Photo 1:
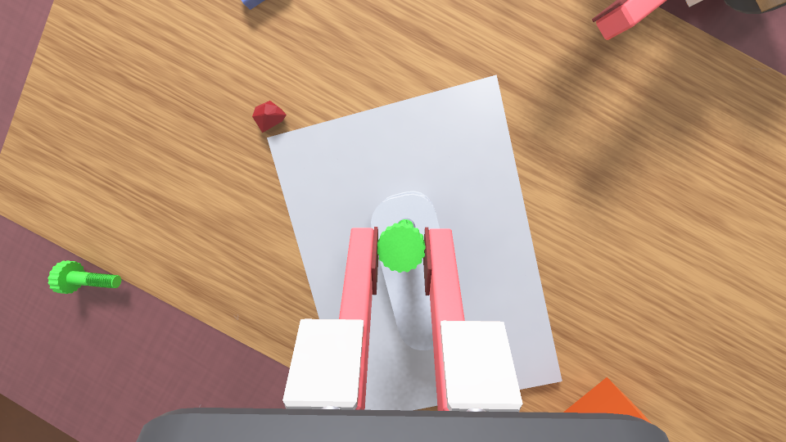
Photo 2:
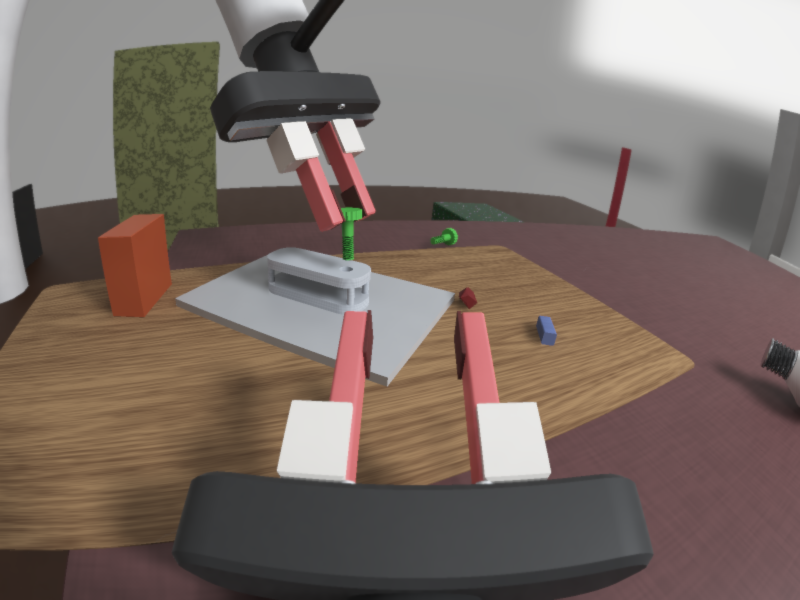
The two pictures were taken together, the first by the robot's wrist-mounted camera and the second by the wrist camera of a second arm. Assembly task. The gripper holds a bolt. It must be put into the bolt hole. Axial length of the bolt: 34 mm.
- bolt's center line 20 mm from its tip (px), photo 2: (347, 230)
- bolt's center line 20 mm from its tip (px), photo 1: (402, 239)
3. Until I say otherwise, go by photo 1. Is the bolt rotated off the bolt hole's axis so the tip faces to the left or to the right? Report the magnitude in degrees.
1° right
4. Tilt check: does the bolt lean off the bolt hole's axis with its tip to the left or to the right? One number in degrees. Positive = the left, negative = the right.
-1
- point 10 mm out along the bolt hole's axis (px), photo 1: (405, 230)
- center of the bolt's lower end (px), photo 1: (405, 227)
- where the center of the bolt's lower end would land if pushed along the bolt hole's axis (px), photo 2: (347, 269)
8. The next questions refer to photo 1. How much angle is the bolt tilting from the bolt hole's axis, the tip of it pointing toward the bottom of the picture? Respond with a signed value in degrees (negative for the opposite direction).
-6
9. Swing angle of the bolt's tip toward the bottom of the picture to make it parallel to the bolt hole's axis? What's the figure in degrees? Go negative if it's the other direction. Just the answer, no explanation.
6
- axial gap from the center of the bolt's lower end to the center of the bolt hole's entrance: 8 mm
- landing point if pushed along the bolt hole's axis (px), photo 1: (405, 224)
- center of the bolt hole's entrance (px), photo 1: (406, 227)
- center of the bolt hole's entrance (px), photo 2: (346, 269)
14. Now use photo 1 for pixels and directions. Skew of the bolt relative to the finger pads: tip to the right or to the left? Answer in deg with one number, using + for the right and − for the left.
4
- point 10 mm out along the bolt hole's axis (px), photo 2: (346, 255)
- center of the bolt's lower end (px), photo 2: (348, 259)
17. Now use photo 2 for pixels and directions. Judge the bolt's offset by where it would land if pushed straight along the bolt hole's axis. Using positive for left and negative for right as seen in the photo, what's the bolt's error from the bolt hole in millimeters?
-1 mm
